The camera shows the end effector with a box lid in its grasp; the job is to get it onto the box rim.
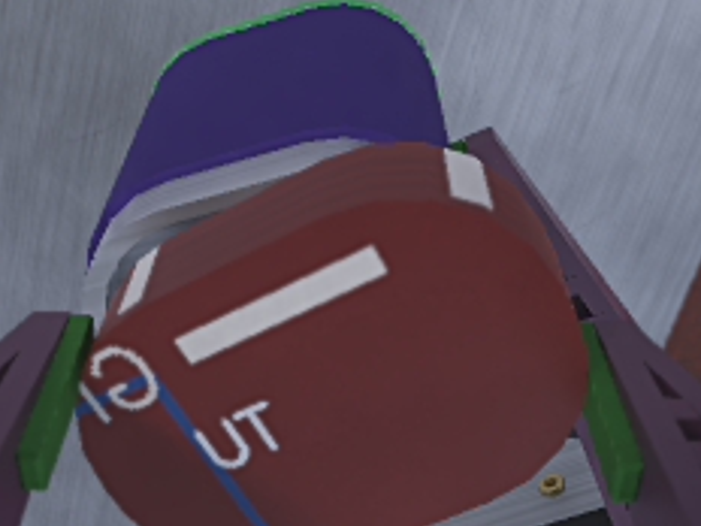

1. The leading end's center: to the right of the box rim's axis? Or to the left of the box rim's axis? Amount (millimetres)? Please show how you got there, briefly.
Leading end at (329, 334), box rim at (274, 310)
Gap along the axis ≈ 13.7 mm
Pushed straight on, it lands at (330, 272)
Its miss has a component of 53.9 px to the right
Scale that way ≈ 8.51 px/mm
Offset = 53.9 / 8.51 = 6.3 mm
So: 6.3 mm right
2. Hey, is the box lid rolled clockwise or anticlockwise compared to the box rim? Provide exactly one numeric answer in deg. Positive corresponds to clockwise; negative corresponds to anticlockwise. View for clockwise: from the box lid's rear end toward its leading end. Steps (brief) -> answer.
Across its leading end, its midline runs from (137, 422) to (547, 234)
Matched to the box rim, that would run from (115, 386) to (562, 277)
So it's rolled about 12° anticlockwise
So: -12
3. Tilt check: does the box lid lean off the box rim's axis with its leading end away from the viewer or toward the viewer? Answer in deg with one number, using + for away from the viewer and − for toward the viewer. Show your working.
Leading end at (329, 334)
10 mm back along its center line: (327, 385)
If it were straight, that would be at (328, 387)
The difference has a component of 1.5 px toward the viewer
At about 8.45 px/mm, that's 1.5 / 8.45 = 0.2 mm
Its rear end leans asin(0.2 / 10) = 1° that way, so its leading end points away from the viewer
So: 1
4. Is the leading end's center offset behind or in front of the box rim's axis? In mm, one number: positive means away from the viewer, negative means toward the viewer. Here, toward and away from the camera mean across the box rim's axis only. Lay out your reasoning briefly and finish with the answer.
Leading end at (329, 334), box rim at (274, 310)
Gap along the axis ≈ 13.7 mm
Pushed straight on, it lands at (330, 272)
Its miss has a component of 41.0 px toward the viewer
Scale that way ≈ 7.45 px/mm
Offset = 41.0 / 7.45 = 5.5 mm
So: -5.5
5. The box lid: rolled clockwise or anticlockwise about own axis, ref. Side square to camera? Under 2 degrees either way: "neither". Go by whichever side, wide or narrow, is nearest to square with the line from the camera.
anticlockwise
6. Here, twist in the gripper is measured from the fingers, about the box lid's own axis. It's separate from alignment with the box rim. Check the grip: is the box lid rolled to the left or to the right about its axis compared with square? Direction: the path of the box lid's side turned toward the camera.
left
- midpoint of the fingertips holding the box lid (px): (330, 333)
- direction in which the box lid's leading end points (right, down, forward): [0.04, -0.54, 0.84]
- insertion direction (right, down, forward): [0.03, -0.56, 0.83]
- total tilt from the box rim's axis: 1 degree
